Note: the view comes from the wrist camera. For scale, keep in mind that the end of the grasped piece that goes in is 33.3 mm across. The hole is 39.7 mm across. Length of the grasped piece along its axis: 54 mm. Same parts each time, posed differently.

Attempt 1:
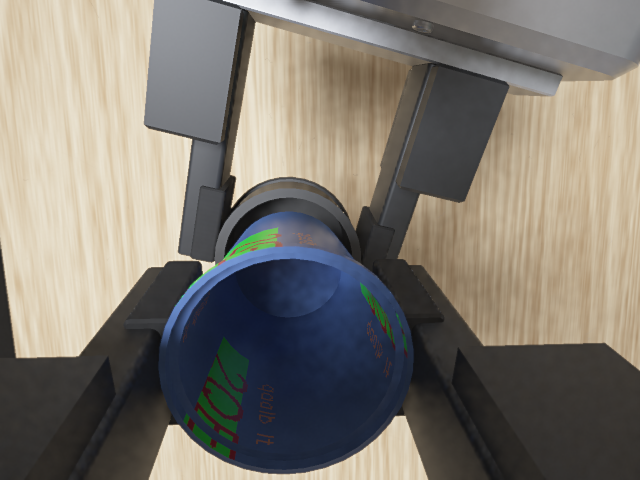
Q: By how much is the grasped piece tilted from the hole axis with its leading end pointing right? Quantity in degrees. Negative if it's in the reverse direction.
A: 0
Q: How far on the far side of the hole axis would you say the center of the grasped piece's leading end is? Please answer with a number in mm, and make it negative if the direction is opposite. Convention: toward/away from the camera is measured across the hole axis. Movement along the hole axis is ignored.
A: 0.0
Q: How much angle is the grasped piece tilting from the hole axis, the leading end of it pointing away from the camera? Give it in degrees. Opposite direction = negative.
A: 0
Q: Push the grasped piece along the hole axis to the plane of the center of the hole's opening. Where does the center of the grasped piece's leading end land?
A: (289, 261)

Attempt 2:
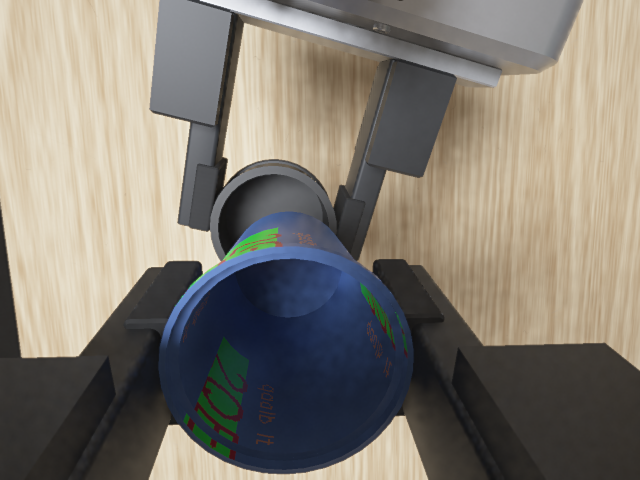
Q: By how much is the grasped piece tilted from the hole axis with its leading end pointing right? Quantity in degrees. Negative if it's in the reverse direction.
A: +1
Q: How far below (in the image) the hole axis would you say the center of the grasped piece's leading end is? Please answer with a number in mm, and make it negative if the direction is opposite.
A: +5.4
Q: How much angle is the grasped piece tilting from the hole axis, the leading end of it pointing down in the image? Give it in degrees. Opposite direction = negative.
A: 0
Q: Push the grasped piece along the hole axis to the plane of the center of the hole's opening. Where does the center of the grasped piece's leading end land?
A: (287, 244)

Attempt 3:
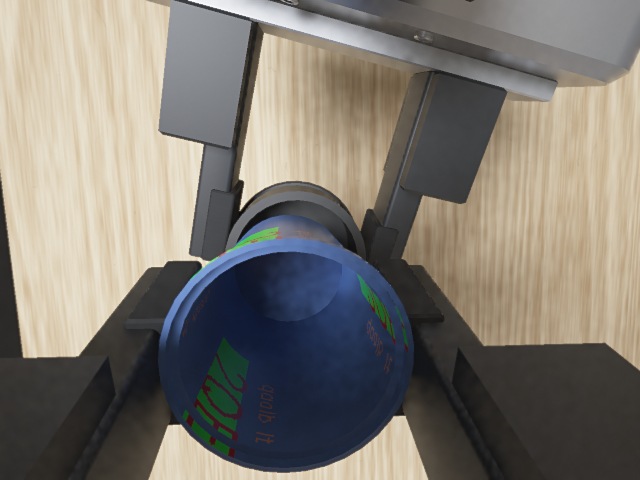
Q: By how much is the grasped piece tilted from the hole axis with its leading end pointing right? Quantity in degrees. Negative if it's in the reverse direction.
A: 0
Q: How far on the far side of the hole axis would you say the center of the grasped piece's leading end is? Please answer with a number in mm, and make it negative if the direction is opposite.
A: -0.2
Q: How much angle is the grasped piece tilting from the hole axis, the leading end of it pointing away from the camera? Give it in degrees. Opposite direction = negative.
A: +1
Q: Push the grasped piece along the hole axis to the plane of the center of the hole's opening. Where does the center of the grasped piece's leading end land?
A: (289, 261)

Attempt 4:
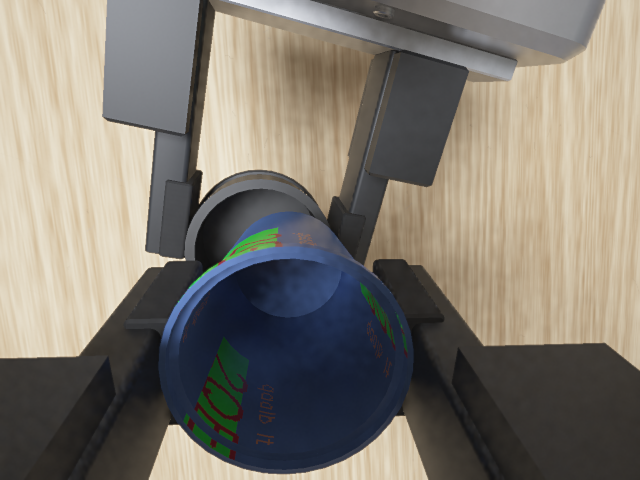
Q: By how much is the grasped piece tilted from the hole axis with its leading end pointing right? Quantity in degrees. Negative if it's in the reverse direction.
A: +5
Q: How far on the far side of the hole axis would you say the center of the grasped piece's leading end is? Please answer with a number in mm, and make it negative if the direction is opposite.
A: +4.0
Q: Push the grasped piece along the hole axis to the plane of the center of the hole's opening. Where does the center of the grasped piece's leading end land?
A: (287, 261)

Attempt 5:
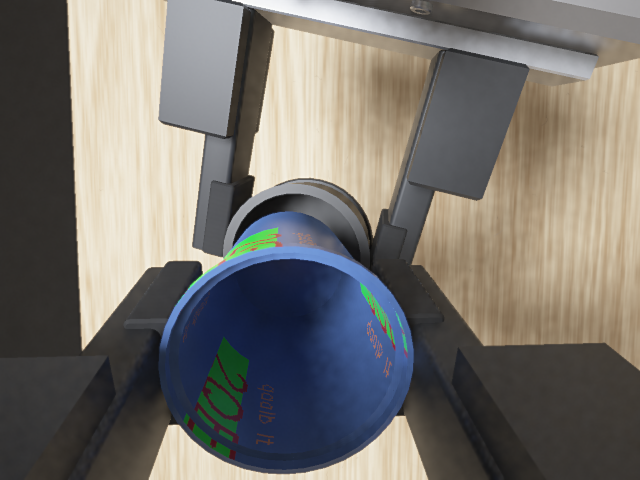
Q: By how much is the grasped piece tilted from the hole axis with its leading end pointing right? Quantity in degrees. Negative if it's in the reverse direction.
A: -11
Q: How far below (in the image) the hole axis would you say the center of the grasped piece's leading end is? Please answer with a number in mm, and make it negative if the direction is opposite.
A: +1.7
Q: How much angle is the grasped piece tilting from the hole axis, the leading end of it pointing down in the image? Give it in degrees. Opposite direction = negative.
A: -4
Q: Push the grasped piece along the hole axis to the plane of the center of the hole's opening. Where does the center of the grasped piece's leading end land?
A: (291, 264)

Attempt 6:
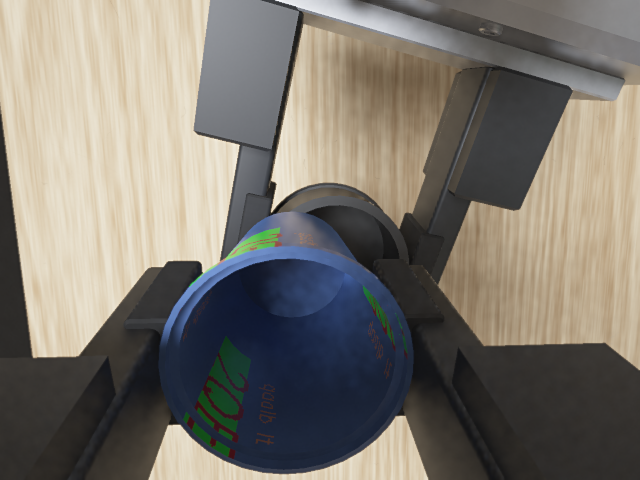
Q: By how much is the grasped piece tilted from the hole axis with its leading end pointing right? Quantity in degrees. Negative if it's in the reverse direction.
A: +1
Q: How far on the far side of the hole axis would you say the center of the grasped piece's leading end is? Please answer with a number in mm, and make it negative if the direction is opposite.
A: -4.0
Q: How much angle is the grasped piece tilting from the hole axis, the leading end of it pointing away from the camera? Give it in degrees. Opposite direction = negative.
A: 0
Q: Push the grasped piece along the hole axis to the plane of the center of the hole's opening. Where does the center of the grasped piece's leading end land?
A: (292, 266)

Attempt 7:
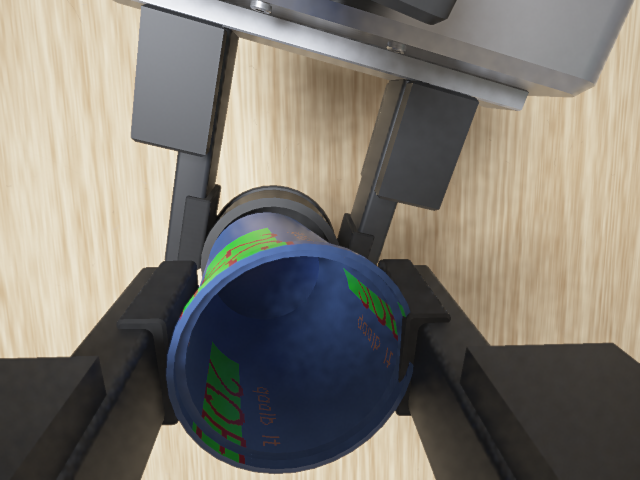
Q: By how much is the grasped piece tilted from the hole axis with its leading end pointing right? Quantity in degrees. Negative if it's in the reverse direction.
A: -7
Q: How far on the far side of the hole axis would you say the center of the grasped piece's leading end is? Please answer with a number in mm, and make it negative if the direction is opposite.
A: -3.0
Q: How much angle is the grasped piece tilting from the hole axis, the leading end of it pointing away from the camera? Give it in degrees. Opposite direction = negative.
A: +1
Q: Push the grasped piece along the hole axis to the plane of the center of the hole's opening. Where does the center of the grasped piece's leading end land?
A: (267, 258)

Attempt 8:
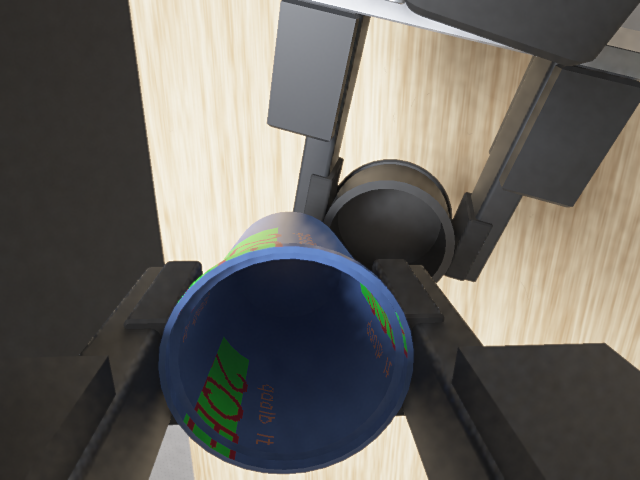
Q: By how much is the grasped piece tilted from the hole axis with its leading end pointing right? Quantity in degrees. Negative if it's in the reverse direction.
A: -12
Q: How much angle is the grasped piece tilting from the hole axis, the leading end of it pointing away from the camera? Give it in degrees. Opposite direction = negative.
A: +15
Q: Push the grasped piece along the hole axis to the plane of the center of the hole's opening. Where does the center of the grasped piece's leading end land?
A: (308, 234)
